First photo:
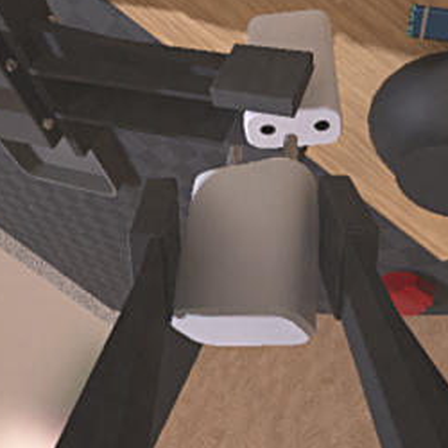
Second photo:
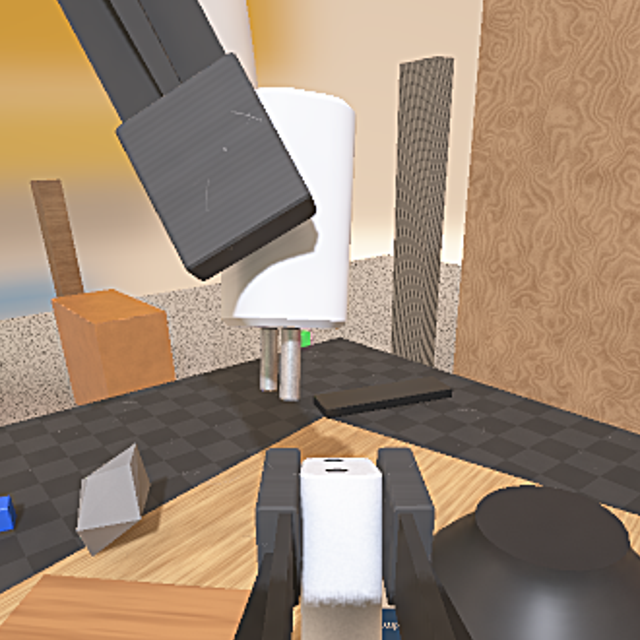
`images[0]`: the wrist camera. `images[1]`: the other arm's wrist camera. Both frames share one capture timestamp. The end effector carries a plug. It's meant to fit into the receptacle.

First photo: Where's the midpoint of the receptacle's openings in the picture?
[294, 127]
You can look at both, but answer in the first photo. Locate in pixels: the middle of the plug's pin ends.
[262, 142]
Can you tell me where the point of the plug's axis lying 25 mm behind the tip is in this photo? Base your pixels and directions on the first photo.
[254, 211]
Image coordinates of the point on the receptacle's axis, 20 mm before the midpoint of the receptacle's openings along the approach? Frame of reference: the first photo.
[296, 172]
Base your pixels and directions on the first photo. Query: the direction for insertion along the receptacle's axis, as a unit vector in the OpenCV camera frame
[0.04, -0.77, 0.63]
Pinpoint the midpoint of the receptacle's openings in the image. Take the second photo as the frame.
[335, 465]
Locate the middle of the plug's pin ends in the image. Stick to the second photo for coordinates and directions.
[278, 394]
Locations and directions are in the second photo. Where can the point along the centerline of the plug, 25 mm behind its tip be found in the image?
[281, 285]
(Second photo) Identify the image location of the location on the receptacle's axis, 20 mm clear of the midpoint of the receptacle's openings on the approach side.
[334, 385]
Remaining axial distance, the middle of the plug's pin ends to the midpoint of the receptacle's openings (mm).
17.9 mm
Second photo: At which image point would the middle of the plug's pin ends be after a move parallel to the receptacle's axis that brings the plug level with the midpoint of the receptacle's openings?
[279, 470]
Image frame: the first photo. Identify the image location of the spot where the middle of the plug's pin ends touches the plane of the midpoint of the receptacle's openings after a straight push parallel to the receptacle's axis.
[263, 102]
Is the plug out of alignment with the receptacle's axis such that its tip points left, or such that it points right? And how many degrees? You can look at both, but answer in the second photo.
2° left
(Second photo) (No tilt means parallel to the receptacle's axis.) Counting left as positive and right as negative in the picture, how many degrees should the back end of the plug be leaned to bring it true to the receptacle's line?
2°
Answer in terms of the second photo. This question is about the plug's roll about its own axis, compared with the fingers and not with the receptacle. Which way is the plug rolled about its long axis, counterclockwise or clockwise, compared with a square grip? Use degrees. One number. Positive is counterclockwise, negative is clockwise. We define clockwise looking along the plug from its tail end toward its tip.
28
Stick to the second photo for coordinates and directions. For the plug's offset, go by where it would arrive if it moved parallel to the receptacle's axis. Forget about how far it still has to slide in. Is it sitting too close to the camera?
Yes
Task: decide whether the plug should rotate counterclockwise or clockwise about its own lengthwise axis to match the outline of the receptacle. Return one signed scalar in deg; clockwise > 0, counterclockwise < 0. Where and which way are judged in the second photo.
18
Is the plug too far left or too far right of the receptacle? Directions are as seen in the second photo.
left
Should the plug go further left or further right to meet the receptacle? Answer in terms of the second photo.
right
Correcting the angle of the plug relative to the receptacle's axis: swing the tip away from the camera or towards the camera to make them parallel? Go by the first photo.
Away
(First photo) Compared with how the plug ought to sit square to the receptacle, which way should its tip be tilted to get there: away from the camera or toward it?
Away from the camera
